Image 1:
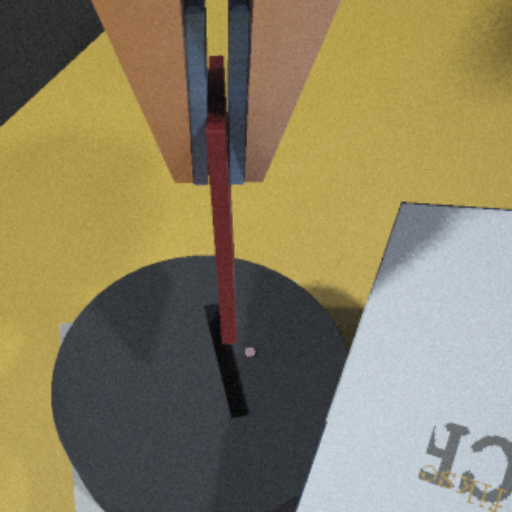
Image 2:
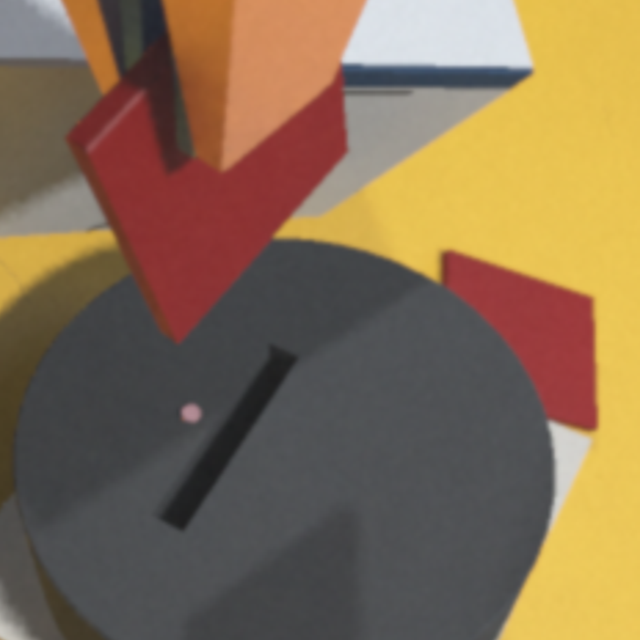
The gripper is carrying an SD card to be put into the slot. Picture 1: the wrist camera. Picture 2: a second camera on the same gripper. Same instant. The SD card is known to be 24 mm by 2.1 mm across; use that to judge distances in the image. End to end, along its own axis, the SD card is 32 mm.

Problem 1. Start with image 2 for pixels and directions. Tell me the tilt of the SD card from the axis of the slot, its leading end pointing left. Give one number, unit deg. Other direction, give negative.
-7.9

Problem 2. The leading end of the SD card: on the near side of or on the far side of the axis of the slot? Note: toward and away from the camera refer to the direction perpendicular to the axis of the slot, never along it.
Far side

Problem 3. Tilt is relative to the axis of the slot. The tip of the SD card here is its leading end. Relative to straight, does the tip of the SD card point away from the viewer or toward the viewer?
away

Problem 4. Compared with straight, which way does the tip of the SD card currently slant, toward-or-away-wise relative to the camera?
Away from the camera

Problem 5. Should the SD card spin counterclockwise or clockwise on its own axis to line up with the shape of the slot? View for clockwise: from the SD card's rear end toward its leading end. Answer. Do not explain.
Counterclockwise

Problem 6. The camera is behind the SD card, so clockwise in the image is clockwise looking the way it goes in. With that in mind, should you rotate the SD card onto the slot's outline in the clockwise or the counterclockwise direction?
Rotate it in the counterclockwise direction.

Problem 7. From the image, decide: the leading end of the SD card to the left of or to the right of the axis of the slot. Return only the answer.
Right

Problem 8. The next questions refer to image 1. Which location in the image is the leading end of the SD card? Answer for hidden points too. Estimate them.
(228, 291)

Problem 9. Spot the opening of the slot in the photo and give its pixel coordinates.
(226, 357)

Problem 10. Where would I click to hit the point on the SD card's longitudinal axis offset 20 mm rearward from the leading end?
(221, 176)

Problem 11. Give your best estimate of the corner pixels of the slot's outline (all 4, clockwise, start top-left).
(203, 305), (222, 302), (252, 414), (231, 418)

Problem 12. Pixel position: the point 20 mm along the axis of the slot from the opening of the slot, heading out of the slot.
(227, 300)

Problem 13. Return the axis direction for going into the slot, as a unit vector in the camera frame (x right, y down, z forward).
[0.01, 0.55, 0.84]

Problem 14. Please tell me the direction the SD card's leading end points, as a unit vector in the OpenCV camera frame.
[0.06, 0.75, 0.65]

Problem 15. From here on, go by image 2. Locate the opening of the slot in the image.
(228, 432)

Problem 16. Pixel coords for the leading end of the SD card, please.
(256, 241)

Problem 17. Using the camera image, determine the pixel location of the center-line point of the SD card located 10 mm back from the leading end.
(242, 185)

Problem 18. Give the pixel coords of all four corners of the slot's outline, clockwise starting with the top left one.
(269, 343), (299, 356), (183, 532), (151, 515)

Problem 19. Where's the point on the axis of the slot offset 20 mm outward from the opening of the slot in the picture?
(229, 320)

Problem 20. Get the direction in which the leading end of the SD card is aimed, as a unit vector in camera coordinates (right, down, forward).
[0.15, 0.35, 0.93]

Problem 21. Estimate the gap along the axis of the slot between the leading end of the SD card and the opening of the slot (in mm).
28

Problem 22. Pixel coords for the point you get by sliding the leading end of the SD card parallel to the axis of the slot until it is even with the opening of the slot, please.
(250, 410)

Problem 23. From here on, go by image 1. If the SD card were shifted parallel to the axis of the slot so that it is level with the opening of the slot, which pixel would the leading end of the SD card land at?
(227, 373)
